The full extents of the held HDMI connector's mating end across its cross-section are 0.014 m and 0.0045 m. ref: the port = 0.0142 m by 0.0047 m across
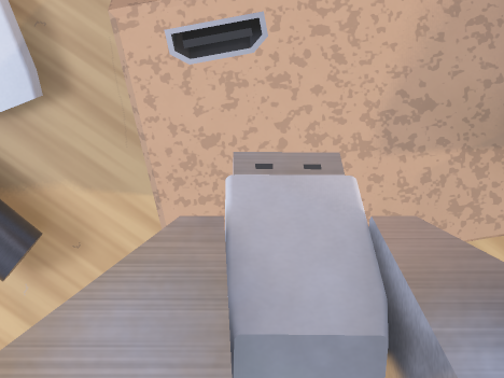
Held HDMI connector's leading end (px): (285, 166)
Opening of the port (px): (217, 39)
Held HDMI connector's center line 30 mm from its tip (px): (302, 303)
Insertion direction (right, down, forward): [0.00, -0.38, 0.93]
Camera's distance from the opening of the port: 15.3 cm
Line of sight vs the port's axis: 19°
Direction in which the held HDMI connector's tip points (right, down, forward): [0.02, -0.41, 0.91]
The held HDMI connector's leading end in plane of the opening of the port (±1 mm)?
No
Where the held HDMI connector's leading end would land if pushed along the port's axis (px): (271, 82)
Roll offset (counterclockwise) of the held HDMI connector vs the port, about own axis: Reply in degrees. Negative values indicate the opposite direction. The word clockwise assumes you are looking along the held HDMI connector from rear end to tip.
-11
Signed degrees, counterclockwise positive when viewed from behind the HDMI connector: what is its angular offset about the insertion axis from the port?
-11
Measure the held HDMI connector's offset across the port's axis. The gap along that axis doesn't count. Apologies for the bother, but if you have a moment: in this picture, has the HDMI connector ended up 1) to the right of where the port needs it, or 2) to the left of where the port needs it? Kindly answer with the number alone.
1
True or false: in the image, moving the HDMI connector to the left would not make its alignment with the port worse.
True
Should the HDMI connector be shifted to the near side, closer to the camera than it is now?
Yes
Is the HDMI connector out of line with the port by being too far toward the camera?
No
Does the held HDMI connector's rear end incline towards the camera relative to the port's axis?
No
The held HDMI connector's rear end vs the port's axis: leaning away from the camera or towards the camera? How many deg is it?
Away, 2°
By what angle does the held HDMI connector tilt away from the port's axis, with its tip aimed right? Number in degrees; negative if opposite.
1
